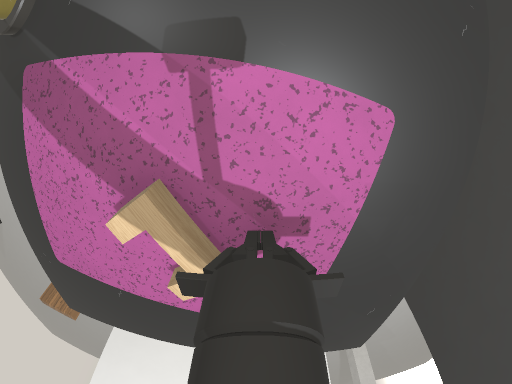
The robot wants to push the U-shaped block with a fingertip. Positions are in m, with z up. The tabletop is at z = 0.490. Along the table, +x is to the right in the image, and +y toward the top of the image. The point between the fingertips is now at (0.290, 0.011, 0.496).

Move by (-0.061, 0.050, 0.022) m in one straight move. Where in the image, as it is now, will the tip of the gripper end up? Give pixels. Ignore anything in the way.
(177, 194)

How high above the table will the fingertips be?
0.028 m

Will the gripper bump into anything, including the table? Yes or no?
No
